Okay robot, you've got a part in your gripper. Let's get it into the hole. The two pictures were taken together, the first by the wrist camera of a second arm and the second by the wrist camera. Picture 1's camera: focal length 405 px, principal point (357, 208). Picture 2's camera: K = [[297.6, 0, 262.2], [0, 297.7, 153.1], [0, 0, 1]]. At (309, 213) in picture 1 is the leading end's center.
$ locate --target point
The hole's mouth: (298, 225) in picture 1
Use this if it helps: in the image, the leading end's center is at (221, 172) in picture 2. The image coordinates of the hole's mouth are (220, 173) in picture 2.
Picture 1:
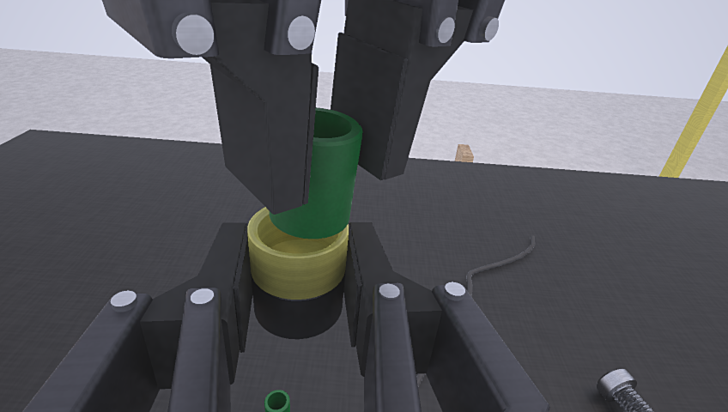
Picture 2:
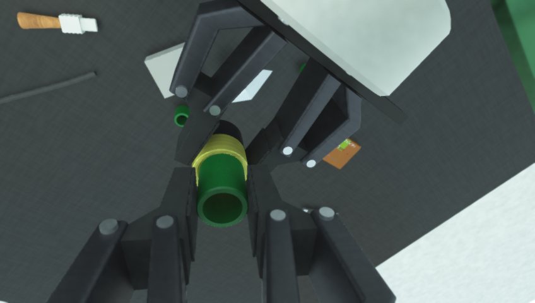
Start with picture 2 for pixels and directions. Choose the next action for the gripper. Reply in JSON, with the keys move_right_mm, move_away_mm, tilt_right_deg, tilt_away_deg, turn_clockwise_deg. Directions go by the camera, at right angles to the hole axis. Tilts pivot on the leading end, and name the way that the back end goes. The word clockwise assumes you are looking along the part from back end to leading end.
{"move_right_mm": -0.5, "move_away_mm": 5.5, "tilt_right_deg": 2, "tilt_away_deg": 3, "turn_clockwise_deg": 0}

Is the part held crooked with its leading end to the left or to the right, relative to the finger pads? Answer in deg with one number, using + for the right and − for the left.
0.0

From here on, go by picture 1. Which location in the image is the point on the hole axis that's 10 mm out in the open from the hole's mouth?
(298, 193)

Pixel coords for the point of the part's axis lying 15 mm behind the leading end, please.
(314, 161)

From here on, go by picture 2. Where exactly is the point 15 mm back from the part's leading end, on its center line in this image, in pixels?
(222, 193)

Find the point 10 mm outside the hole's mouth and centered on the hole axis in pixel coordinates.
(221, 186)

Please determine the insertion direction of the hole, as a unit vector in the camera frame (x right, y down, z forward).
[-0.16, -0.55, 0.82]

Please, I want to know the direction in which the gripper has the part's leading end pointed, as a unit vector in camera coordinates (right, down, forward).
[-0.13, -0.50, 0.85]

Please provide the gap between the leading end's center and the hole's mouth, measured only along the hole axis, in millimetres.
6.8 mm

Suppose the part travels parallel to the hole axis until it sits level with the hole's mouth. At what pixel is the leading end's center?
(221, 163)

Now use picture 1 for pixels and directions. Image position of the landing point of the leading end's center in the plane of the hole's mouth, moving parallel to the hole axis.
(309, 235)
